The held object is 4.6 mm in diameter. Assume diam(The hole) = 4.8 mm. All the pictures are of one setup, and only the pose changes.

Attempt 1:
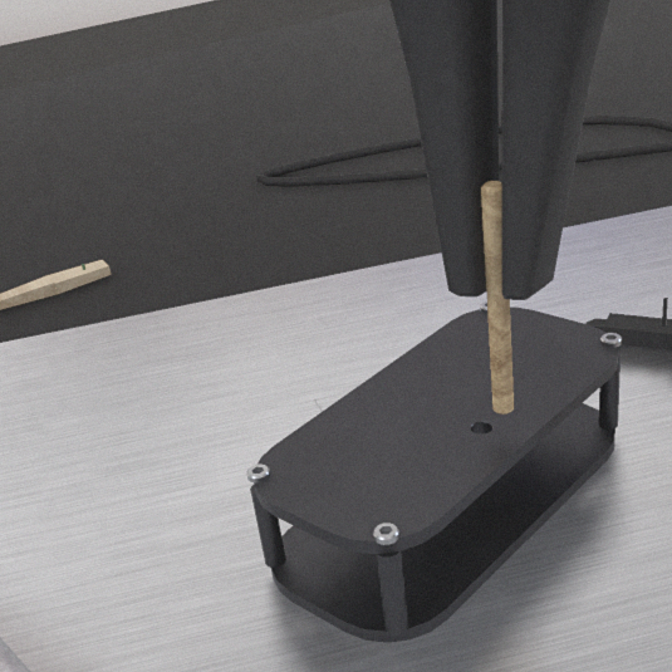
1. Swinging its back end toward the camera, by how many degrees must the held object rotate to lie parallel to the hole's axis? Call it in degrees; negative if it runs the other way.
-1

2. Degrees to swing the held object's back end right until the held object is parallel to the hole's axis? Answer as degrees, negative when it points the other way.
1
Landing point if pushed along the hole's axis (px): (504, 431)

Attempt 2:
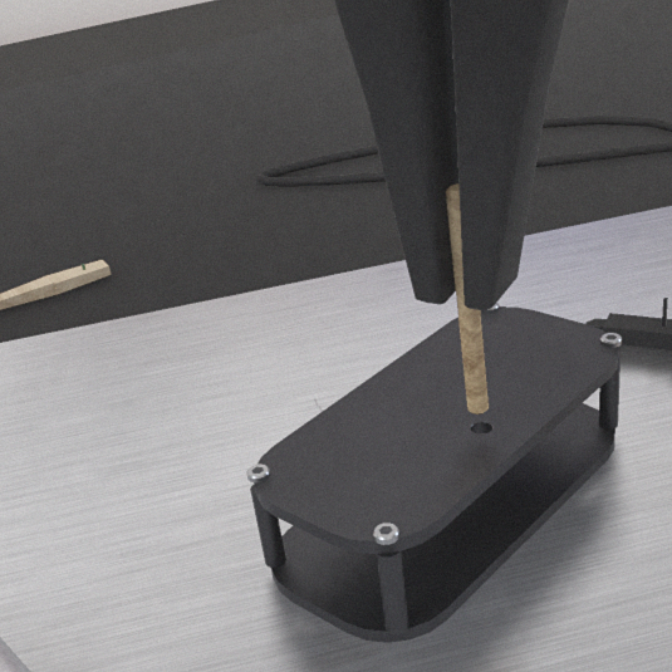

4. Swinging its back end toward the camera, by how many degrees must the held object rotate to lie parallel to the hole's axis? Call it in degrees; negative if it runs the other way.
-2

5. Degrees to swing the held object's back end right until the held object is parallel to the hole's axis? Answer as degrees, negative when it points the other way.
2
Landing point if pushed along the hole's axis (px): (479, 430)

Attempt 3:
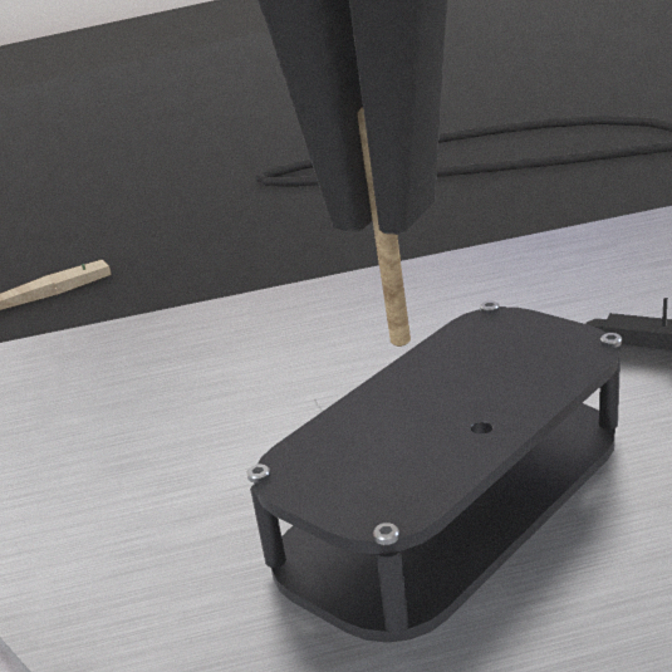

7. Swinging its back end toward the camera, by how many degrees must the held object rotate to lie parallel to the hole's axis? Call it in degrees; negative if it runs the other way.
-1

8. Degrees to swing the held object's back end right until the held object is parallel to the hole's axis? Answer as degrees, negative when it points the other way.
2
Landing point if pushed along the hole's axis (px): (408, 420)

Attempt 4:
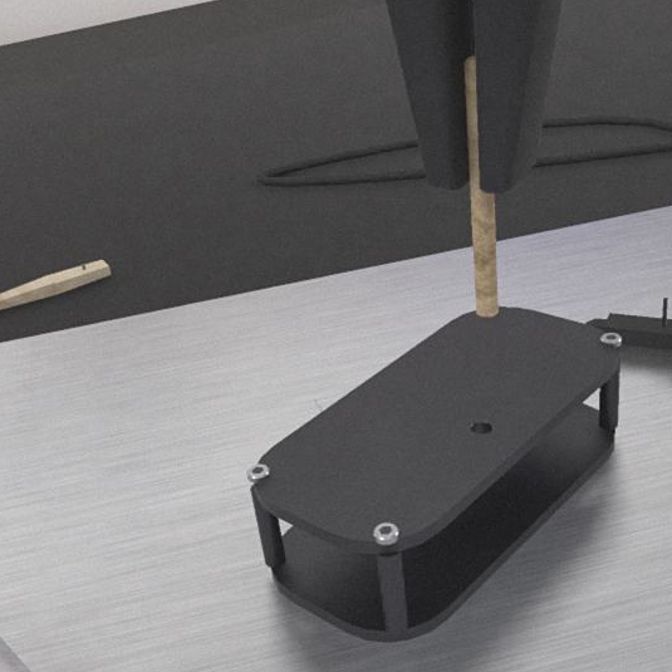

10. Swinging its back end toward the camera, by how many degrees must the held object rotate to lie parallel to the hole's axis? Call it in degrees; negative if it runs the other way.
0

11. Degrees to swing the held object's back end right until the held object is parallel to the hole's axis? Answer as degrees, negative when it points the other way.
0
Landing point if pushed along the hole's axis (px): (492, 429)

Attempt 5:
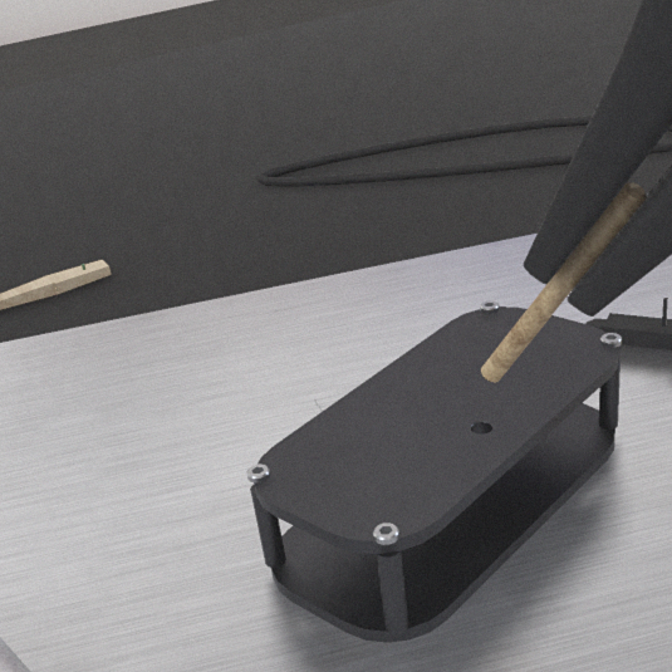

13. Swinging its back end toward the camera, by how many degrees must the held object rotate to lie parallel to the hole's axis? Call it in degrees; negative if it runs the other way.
-13

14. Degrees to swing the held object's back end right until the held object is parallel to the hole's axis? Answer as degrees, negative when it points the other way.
-31
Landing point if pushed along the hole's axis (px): (491, 436)

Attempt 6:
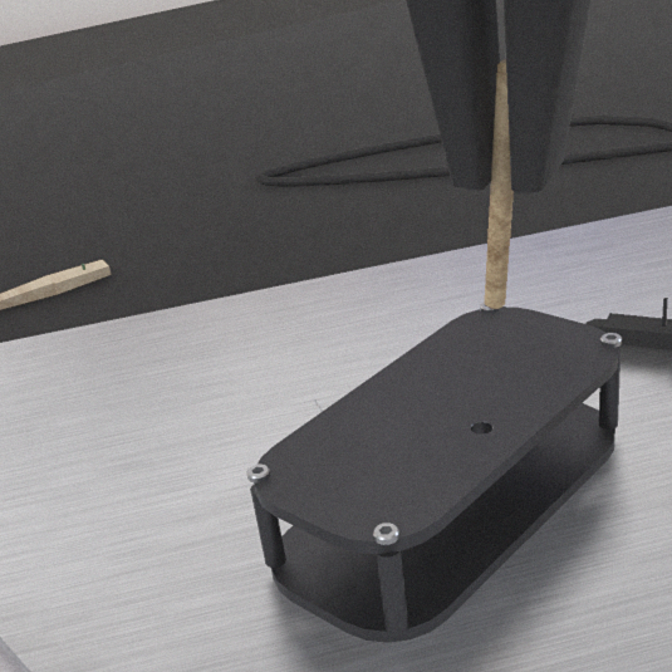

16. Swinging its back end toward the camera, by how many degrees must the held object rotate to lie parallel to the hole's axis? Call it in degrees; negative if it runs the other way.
-4

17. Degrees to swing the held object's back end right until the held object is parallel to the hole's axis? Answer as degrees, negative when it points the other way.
-5
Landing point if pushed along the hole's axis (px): (498, 409)

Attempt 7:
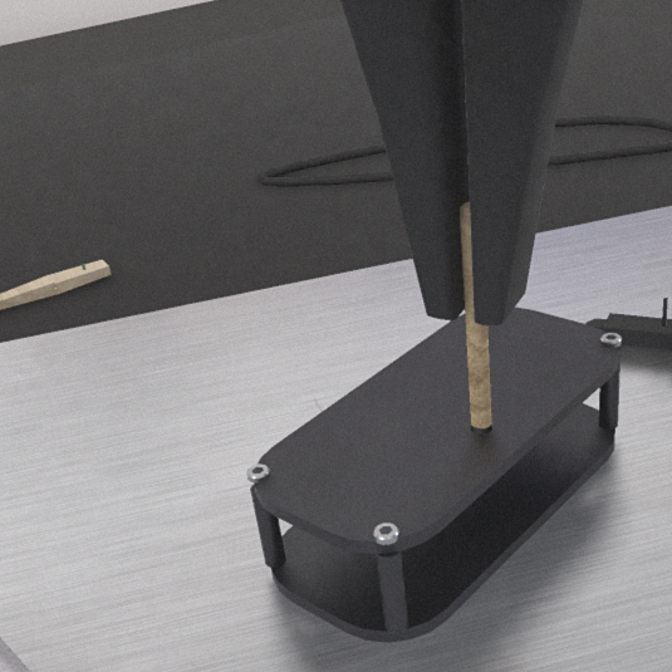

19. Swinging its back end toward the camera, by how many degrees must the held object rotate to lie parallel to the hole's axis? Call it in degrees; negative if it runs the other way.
0

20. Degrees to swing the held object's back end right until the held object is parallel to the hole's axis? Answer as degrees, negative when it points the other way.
0
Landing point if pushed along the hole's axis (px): (481, 427)

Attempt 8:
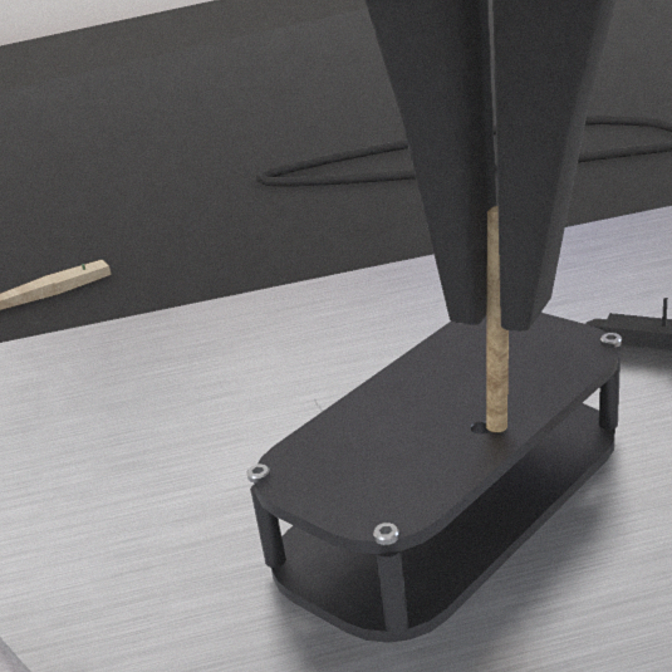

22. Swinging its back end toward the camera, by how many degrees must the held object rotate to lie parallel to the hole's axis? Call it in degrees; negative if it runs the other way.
-1

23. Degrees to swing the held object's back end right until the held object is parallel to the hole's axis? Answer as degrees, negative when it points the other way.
-2
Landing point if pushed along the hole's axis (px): (496, 429)
